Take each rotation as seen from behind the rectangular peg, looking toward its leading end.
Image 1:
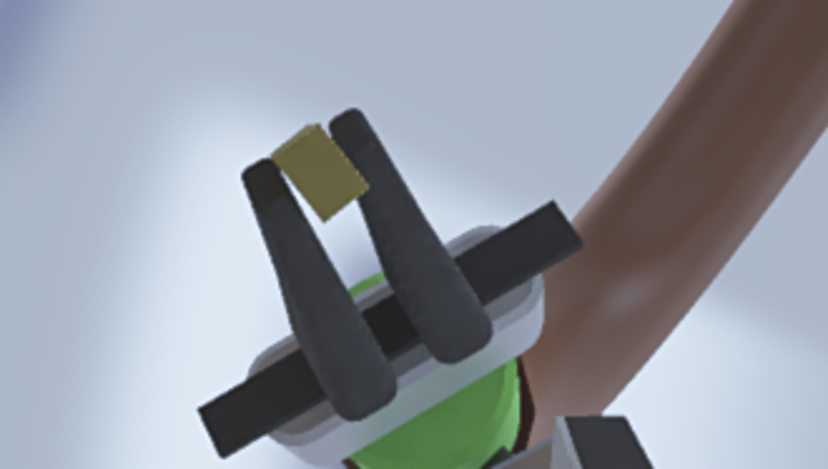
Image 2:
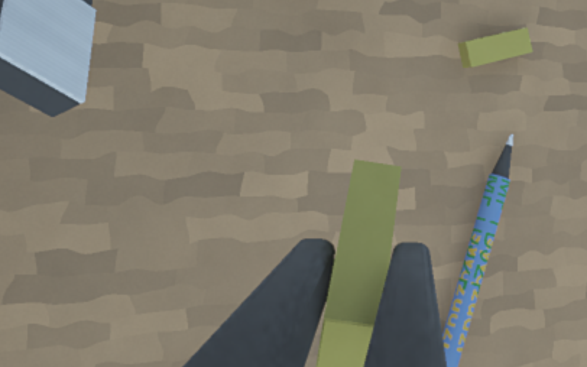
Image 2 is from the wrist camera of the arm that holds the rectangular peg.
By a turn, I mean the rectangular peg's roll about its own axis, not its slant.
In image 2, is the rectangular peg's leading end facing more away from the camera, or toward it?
away

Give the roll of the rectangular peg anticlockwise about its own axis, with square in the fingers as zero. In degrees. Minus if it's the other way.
-9
